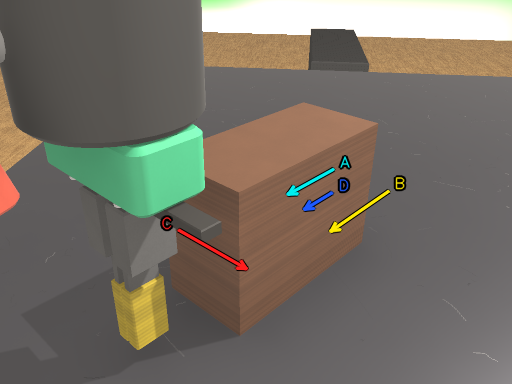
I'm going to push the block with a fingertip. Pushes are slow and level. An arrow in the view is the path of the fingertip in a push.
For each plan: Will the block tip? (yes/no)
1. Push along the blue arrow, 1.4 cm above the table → no
